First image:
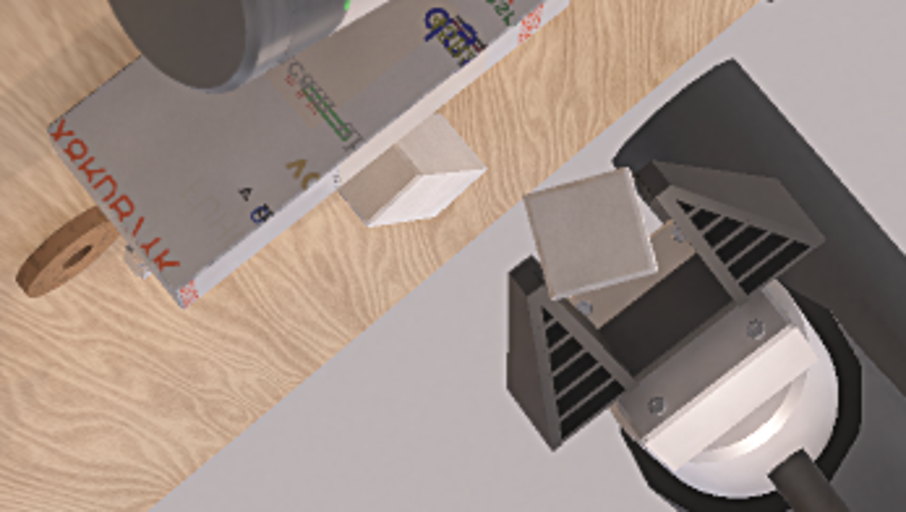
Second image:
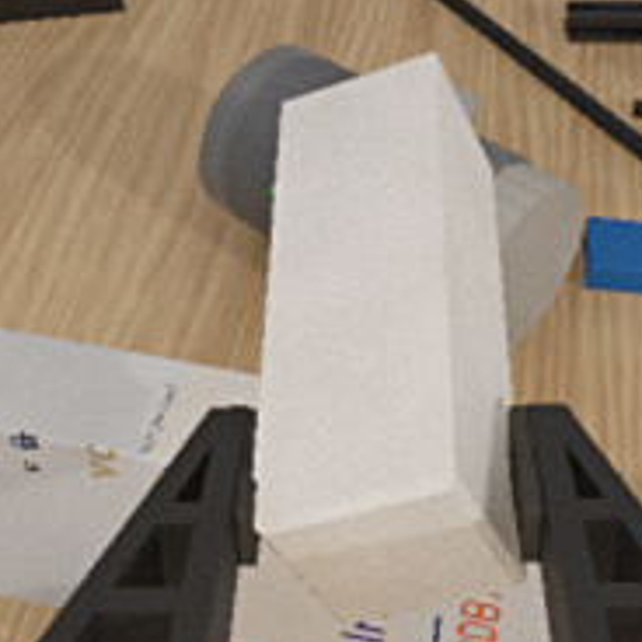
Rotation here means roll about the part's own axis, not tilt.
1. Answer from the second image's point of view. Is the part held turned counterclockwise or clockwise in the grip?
Counterclockwise
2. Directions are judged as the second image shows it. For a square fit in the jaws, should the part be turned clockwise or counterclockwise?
Clockwise
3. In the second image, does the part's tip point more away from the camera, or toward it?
Away
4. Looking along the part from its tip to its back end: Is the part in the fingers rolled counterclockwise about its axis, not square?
No
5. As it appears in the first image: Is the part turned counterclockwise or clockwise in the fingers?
Clockwise
